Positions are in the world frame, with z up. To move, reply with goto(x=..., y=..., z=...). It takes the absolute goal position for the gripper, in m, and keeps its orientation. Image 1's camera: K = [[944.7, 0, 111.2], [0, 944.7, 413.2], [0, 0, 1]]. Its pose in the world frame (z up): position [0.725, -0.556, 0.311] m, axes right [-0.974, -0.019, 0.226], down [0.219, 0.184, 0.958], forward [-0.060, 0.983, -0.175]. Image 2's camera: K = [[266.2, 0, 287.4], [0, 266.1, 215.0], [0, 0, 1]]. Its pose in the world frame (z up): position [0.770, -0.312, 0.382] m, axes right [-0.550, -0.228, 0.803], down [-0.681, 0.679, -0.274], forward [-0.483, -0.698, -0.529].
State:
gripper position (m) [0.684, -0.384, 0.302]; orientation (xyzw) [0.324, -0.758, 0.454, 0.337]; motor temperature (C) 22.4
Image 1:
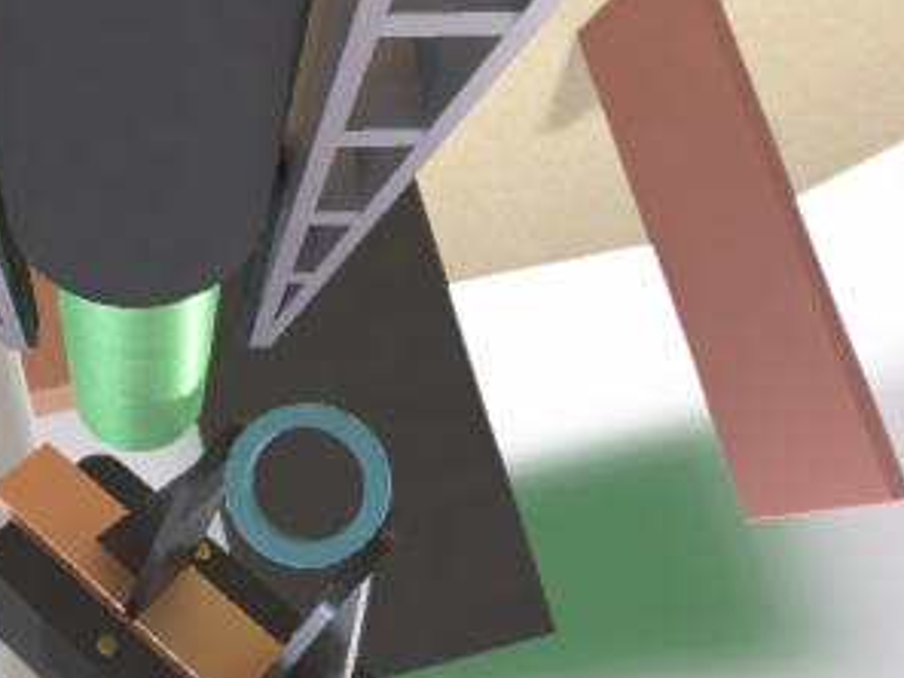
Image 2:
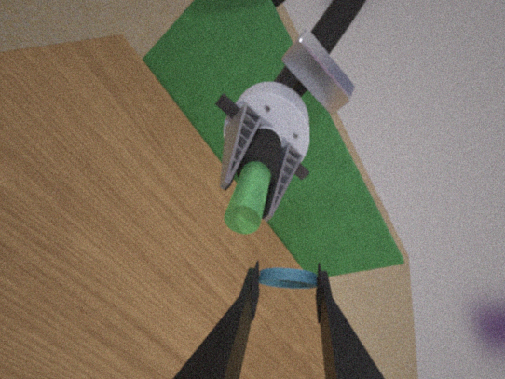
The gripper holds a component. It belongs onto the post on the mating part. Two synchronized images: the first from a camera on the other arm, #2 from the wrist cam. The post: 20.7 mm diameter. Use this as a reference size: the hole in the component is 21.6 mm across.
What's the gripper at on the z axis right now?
0.302 m

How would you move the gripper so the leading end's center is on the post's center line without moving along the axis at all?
goto(x=0.711, y=-0.381, z=0.288)
